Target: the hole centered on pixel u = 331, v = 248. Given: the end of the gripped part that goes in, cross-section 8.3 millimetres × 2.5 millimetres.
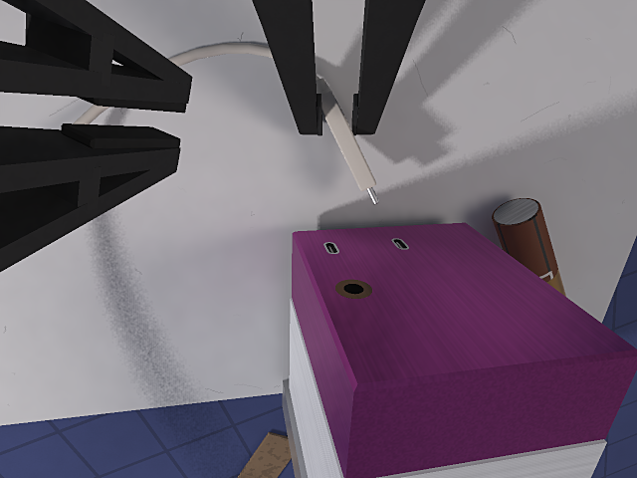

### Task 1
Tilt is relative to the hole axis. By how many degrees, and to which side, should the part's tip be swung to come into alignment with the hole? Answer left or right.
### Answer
30 degrees, left
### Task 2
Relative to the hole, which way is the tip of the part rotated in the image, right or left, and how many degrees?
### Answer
Right, 30 degrees
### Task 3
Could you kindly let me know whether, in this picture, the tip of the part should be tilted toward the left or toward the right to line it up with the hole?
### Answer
The tip should be tilted toward the left.
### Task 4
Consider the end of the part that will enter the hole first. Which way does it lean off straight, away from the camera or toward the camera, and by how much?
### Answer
Toward the camera, 10°
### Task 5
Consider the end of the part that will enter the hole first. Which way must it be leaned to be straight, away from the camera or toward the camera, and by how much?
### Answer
Away from the camera, 10°
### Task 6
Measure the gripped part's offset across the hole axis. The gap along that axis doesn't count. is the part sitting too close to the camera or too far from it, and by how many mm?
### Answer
too far from the camera, 13.2 mm
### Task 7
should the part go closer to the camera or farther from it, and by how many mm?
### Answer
closer to the camera, 13.2 mm
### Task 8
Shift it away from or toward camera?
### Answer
Toward
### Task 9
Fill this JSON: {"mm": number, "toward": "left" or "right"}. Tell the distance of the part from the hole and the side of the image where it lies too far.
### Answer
{"mm": 16.1, "toward": "right"}
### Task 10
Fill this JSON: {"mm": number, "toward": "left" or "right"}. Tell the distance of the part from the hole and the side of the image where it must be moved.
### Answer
{"mm": 16.1, "toward": "left"}
